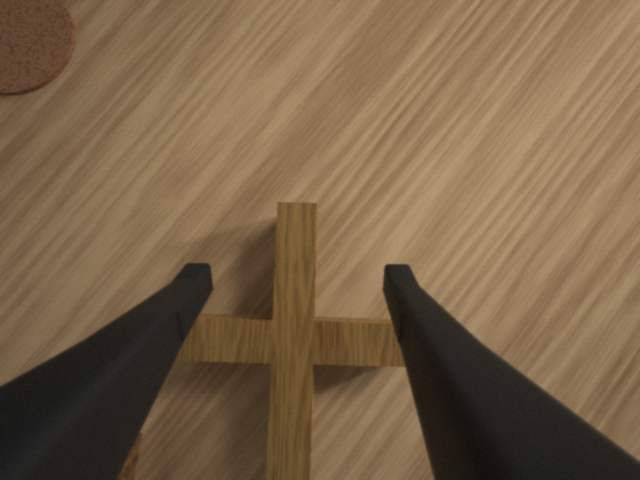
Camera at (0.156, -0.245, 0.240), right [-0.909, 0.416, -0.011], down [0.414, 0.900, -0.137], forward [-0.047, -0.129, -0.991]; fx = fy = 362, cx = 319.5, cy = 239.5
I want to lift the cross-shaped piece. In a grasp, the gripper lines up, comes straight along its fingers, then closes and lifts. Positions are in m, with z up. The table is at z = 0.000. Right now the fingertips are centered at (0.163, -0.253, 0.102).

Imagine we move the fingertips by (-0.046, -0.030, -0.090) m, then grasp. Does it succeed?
No

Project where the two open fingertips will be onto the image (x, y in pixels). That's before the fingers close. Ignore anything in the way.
(302, 209) and (403, 209)

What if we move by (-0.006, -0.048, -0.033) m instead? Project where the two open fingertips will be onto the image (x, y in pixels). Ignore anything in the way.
(206, 184) and (338, 184)

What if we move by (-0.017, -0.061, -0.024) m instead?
(212, 146) and (350, 146)

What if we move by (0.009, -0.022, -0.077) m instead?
(223, 255) and (332, 255)

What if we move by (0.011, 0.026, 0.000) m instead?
(211, 354) and (387, 355)

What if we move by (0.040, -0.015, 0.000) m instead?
(100, 284) and (270, 286)

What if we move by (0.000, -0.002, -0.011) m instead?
(218, 272) and (376, 273)

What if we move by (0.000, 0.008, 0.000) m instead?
(220, 295) and (392, 296)

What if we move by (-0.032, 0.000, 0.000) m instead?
(290, 241) and (459, 242)
